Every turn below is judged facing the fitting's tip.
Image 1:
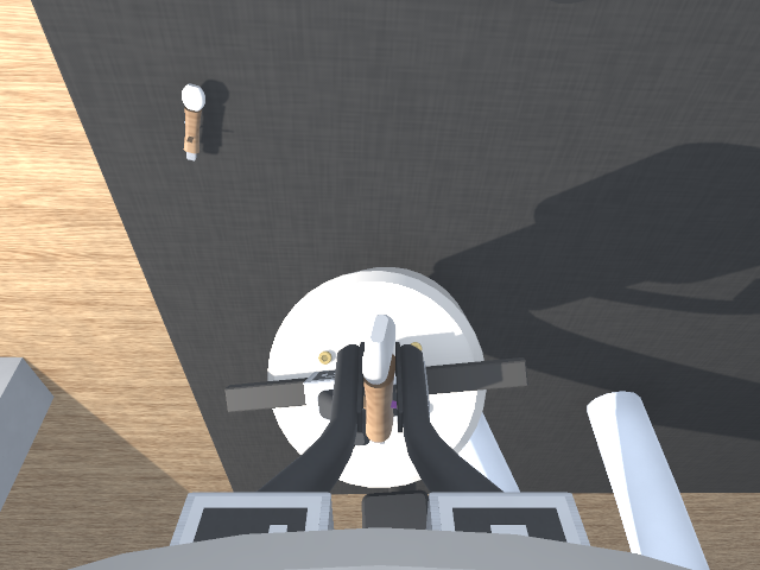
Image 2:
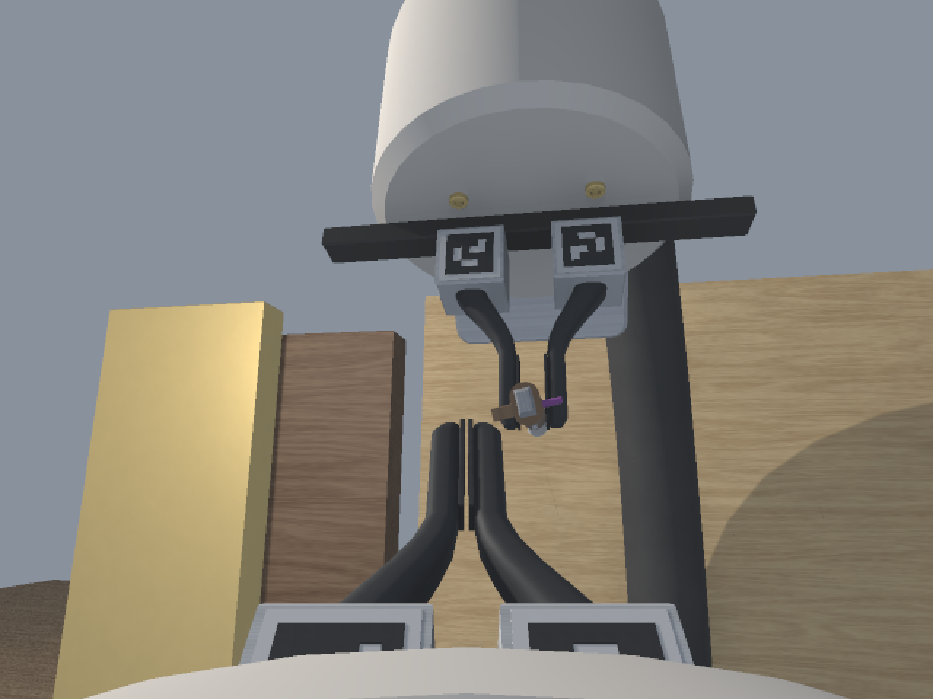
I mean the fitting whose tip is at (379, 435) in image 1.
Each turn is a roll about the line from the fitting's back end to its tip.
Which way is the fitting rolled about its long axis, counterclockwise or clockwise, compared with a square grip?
counterclockwise
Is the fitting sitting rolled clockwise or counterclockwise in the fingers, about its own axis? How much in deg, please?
11 degrees counterclockwise
